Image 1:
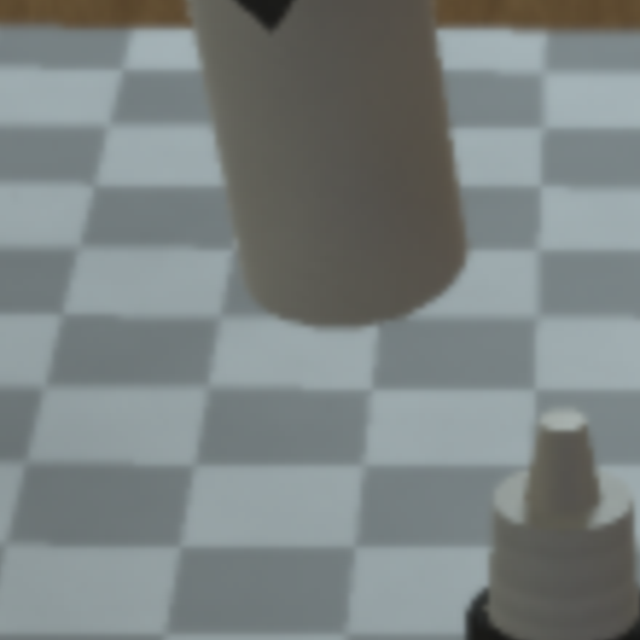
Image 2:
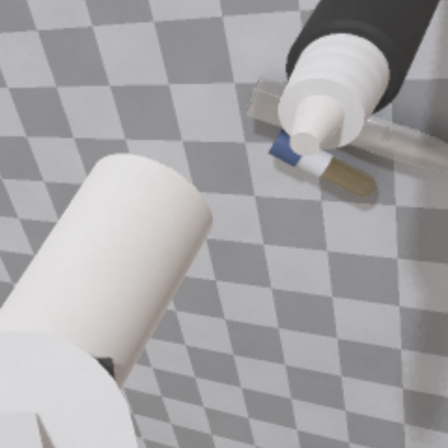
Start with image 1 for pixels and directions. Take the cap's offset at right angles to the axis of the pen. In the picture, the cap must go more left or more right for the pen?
More right

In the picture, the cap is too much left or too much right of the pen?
Too much left

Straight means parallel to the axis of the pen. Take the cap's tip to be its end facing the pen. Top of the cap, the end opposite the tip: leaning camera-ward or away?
Camera-ward

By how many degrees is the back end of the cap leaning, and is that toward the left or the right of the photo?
6°, toward the left.
